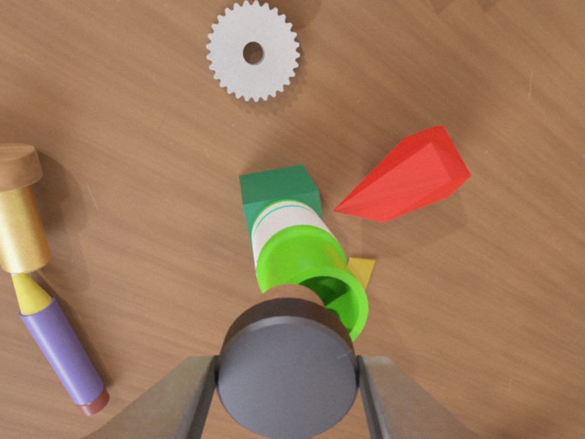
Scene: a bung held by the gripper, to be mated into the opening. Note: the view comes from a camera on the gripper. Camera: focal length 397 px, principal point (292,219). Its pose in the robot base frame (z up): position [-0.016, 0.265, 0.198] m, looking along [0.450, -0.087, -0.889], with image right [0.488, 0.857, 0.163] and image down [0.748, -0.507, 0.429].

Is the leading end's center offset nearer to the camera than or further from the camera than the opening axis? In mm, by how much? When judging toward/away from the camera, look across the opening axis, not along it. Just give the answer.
nearer, 2.9 mm
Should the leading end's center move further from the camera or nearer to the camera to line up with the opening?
further
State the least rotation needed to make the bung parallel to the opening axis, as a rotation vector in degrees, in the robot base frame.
[-7, 4, -1]
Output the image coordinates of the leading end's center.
(289,317)
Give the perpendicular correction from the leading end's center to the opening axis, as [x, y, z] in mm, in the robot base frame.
[4.8, 7.4, 0.3]
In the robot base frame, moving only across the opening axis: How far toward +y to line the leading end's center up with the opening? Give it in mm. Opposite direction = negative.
7.4
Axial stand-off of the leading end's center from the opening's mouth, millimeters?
1.6 mm
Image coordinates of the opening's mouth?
(320,313)
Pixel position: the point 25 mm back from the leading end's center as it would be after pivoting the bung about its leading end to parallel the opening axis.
(304,377)
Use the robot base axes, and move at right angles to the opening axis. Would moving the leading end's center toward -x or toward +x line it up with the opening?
+x
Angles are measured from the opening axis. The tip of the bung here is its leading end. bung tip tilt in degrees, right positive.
8.1
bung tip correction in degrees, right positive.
-8.1
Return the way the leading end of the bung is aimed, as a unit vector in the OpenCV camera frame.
[0.01, -0.27, 0.96]
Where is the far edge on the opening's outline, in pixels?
(330,346)
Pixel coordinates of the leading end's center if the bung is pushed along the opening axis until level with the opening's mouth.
(288,314)
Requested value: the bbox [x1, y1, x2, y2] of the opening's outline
[280, 276, 359, 348]
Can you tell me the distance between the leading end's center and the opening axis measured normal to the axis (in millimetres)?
8.8 mm
